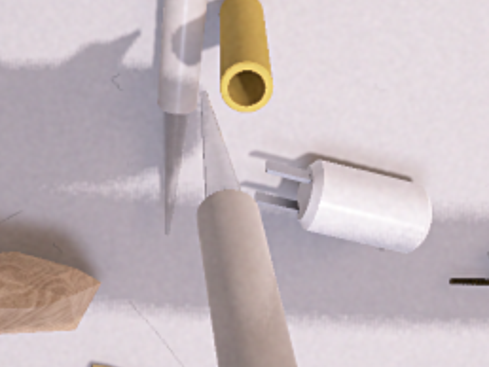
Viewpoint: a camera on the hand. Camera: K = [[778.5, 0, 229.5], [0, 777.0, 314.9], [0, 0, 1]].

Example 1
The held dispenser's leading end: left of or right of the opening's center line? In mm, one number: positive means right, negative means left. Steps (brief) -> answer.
Tip at (203, 93), opening at (246, 88)
Gap along the axis ≈ 6.1 mm
Pushed straight in, it lands at (204, 83)
Its miss has a component of 42.4 px left
Scale that way ≈ 3.83 px/mm
Offset = 42.4 / 3.83 = 11.1 mm
Answer: -11.1
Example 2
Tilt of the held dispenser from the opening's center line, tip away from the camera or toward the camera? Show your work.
If it were straight, the held dispenser would be seen about 24° from end-on
It's seen about 28° from end-on
Its back end leans 28 - 24 = 4° away from the camera, so its tip points toward the camera
Answer: Toward
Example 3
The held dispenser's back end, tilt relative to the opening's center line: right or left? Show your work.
Tip at (203, 93)
50 mm back along its center line: (226, 209)
If it were straight, that would be at (200, 196)
The difference has a component of 25.4 px right
At about 4.83 px/mm, that's 25.4 / 4.83 = 5.3 mm
Its back end leans asin(5.3 / 50) = 6° that way, so its tip points left
Answer: Right
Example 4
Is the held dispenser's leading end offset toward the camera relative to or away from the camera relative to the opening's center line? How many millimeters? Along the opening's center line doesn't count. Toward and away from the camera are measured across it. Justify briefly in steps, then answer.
Tip at (203, 93), opening at (246, 88)
Gap along the axis ≈ 6.1 mm
Pushed straight in, it lands at (204, 83)
Its miss has a component of 5.4 px toward the camera
Scale that way ≈ 3.65 px/mm
Offset = 5.4 / 3.65 = 1.5 mm
Answer: 1.5 mm toward
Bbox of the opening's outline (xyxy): [227, 69, 265, 106]
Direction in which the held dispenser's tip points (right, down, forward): [-0.12, -0.69, 0.71]
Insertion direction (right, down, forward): [-0.01, -0.64, 0.77]
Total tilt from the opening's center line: 7°
